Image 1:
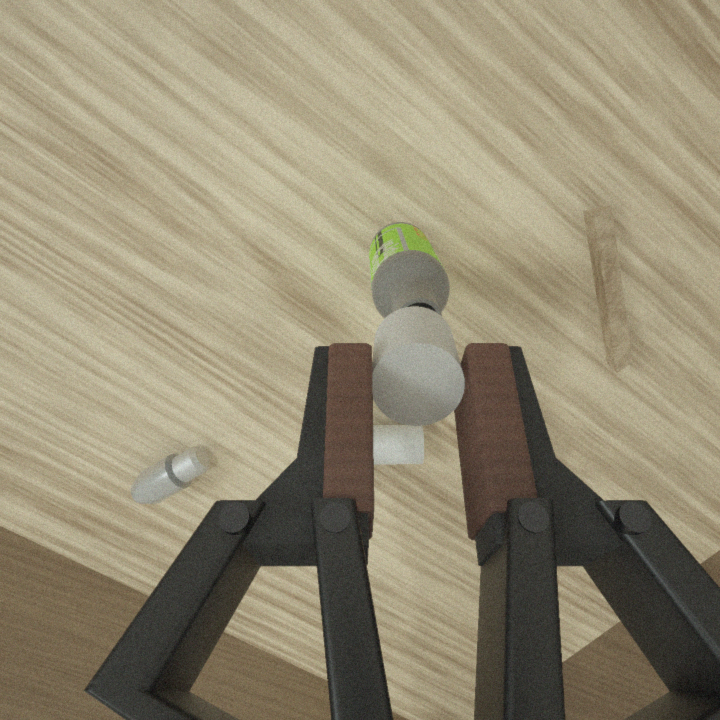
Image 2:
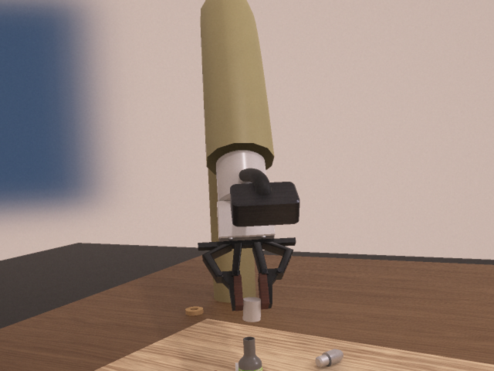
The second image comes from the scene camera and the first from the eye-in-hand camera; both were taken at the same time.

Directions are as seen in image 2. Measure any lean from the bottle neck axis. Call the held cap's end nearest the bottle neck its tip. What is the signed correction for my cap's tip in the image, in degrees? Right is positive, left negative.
3°
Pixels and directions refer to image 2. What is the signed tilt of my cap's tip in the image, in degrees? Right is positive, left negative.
-3°
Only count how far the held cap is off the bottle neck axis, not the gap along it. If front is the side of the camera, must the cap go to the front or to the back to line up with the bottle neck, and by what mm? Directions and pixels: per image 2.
To the back, 1.6 mm.
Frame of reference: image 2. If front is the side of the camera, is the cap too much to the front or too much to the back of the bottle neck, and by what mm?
Too much to the front, 1.6 mm.
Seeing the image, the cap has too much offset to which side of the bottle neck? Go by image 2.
The right
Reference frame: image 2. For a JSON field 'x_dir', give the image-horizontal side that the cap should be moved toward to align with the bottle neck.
left
